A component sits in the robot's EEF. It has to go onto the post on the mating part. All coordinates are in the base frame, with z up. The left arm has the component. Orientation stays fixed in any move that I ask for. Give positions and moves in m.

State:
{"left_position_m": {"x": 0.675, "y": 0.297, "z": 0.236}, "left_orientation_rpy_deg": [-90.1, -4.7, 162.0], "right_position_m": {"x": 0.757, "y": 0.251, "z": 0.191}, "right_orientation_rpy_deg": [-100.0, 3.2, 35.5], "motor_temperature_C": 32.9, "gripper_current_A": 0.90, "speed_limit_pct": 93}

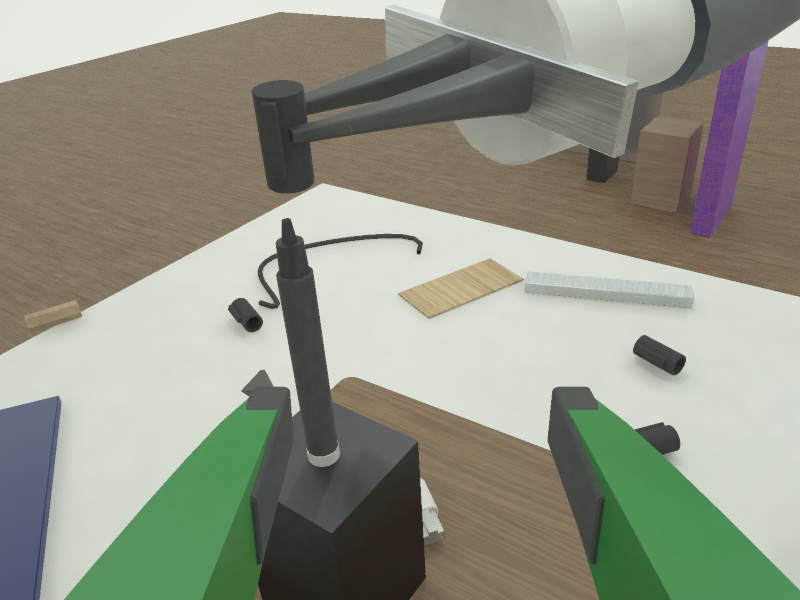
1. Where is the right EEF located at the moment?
{"x": 0.757, "y": 0.251, "z": 0.191}
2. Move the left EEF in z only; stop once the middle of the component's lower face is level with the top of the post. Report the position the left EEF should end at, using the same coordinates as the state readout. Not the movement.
{"x": 0.675, "y": 0.297, "z": 0.224}
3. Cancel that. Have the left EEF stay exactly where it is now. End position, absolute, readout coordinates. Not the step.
{"x": 0.675, "y": 0.297, "z": 0.236}
